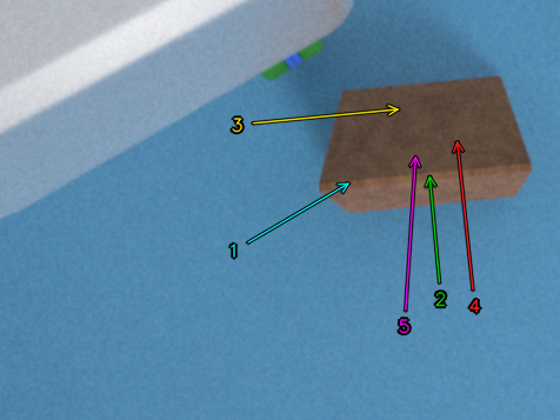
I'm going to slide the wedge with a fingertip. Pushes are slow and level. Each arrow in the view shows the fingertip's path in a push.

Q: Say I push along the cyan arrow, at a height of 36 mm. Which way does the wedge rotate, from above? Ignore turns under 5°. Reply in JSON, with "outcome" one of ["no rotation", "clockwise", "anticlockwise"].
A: {"outcome": "no rotation"}
